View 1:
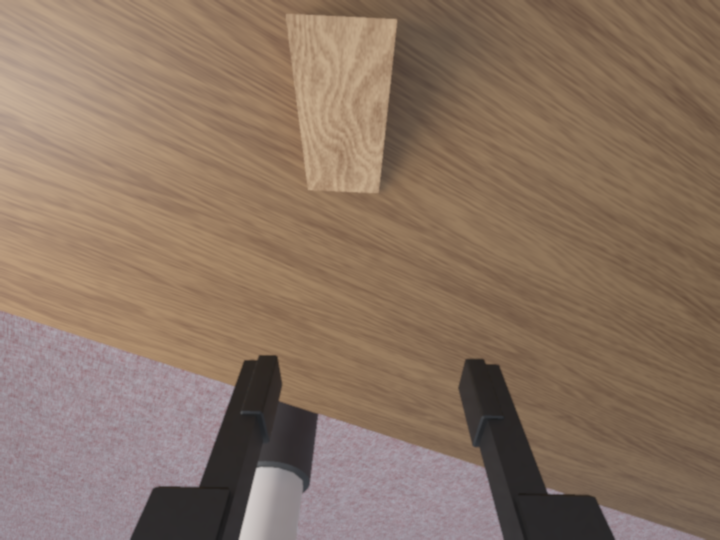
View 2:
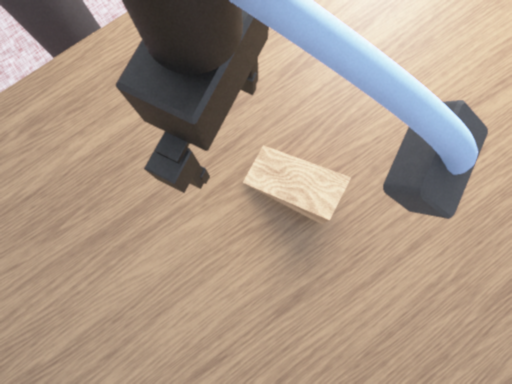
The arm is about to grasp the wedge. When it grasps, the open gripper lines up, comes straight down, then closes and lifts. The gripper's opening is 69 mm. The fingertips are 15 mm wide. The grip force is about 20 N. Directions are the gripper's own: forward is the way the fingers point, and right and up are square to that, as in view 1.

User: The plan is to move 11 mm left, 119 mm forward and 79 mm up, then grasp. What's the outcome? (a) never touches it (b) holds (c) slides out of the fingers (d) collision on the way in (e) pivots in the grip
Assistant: b

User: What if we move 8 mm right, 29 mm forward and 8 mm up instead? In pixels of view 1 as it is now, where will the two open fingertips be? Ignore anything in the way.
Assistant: [309, 305] and [468, 308]

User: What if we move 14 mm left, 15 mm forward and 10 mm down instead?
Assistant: [257, 357] and [417, 360]

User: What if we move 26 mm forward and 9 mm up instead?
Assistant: [289, 308] and [451, 311]

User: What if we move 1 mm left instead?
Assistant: [278, 370] and [458, 373]

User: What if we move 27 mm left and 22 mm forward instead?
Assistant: [227, 329] and [387, 332]

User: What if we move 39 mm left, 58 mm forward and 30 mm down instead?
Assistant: [238, 322] and [360, 324]

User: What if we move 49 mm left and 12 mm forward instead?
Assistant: [166, 344] and [333, 347]

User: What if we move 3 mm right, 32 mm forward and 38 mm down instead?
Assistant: [307, 370] and [441, 372]
